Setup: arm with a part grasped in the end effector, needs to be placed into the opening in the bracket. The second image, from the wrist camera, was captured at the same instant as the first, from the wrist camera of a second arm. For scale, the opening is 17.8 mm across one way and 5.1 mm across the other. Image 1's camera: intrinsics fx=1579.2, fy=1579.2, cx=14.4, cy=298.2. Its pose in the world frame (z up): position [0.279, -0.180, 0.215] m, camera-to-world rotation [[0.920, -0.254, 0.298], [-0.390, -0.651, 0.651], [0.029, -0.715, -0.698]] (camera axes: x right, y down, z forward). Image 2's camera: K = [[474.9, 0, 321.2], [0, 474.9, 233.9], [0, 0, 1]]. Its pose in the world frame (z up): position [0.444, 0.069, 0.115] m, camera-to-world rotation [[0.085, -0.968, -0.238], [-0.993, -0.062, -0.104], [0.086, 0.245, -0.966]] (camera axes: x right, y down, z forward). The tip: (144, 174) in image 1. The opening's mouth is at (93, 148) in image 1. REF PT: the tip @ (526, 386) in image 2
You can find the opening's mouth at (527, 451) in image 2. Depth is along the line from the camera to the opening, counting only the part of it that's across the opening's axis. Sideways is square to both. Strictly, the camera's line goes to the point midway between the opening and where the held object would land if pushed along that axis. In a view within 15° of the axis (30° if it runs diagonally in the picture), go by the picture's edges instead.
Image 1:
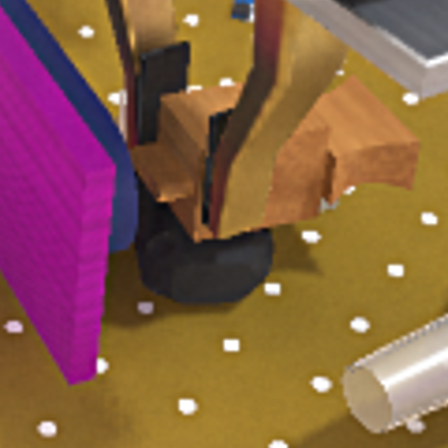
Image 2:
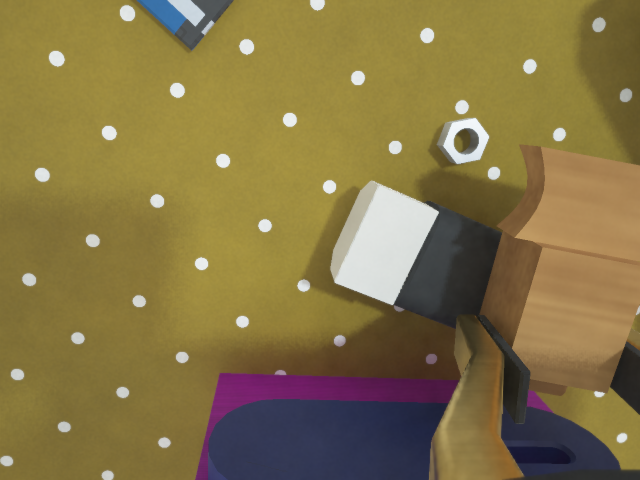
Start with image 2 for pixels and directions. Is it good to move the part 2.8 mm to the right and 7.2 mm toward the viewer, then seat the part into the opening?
Not yet. Tilt the part's rear end 5° to the left and 3° toward the viewer, pivoting on its tip. Twist it 7° anticlockwise, as seen from its rear end. Then make that move, and slide it straight in.

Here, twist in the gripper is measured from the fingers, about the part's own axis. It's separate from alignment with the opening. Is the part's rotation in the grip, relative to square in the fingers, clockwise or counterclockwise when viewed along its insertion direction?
Clockwise

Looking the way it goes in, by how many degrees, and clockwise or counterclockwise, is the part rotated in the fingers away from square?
It's rotated 2° clockwise away from square.

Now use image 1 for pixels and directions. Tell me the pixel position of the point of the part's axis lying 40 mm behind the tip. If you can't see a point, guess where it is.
(342, 138)

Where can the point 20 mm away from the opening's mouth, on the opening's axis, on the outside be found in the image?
(192, 124)

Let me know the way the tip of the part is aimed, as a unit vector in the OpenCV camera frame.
[-0.95, 0.19, -0.23]

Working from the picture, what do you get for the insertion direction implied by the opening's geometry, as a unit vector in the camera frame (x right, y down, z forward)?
[-0.92, 0.25, -0.30]

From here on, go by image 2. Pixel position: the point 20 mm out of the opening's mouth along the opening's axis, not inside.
(547, 361)

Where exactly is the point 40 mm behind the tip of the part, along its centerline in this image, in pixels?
(584, 201)

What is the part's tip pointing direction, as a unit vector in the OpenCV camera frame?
[-0.18, 0.96, 0.23]

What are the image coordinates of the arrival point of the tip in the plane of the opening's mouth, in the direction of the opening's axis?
(517, 427)

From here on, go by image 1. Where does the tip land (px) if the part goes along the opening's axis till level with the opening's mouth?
(94, 186)
